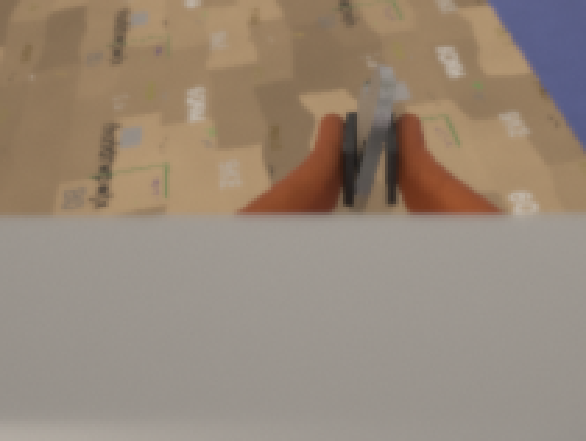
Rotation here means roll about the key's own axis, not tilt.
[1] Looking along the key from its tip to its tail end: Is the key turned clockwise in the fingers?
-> No

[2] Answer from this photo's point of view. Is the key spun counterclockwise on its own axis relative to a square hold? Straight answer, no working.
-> No
